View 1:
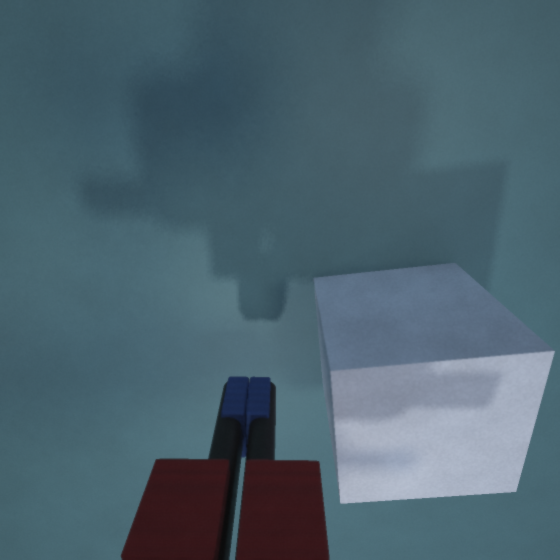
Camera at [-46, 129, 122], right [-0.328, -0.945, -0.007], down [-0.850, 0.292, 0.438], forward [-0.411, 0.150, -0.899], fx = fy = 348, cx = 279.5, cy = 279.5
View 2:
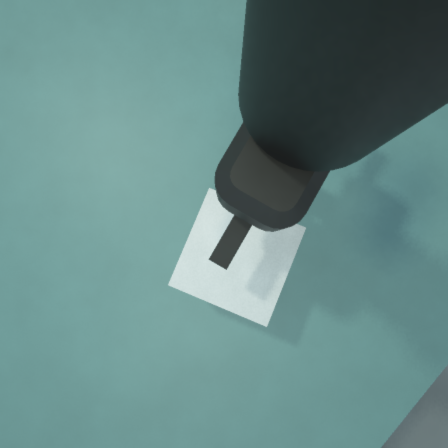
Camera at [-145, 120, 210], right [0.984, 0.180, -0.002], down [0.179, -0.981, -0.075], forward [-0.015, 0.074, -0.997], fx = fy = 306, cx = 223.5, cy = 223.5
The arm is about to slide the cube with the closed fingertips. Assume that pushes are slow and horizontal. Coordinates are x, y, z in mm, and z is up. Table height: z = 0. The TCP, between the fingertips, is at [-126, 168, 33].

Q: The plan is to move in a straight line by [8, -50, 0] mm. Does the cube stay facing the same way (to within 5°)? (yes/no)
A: no

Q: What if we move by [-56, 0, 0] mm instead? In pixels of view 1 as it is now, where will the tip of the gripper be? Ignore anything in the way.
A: [300, 495]

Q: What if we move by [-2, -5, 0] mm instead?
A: [265, 398]

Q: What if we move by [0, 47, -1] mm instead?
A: [130, 425]

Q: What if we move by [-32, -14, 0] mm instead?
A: [317, 449]

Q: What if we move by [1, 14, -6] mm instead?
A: [214, 394]
